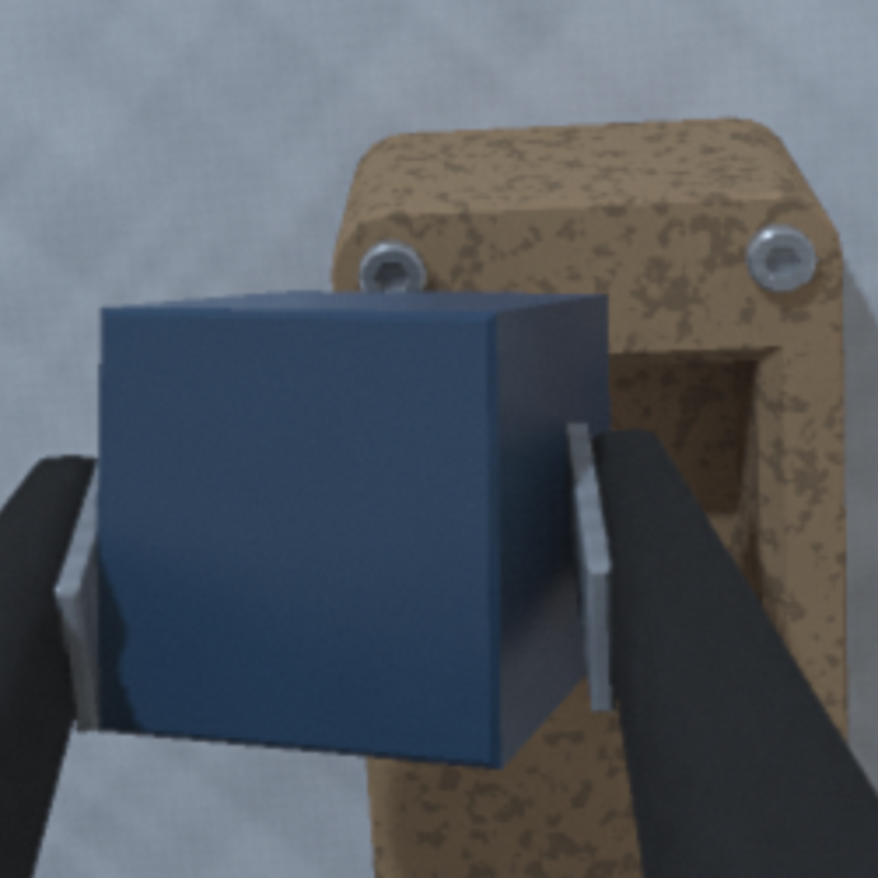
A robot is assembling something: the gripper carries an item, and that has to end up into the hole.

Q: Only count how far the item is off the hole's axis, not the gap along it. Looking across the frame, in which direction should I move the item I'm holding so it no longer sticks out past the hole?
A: To the right.

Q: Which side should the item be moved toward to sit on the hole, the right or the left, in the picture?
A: right

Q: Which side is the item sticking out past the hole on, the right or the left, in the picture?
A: left

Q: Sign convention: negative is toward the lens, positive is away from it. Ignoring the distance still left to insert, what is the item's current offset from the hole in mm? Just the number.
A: -13

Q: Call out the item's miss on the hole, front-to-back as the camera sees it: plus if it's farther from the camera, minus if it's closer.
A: -13 mm

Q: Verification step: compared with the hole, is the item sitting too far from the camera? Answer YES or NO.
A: NO

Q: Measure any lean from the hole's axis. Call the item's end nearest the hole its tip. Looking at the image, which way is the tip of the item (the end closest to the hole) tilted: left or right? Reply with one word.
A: right

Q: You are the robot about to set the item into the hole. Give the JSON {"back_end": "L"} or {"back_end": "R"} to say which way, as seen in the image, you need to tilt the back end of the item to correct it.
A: {"back_end": "R"}

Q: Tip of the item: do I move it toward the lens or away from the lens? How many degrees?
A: Toward the lens, 18.4°

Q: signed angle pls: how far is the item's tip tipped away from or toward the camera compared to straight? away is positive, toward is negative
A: +18.4°
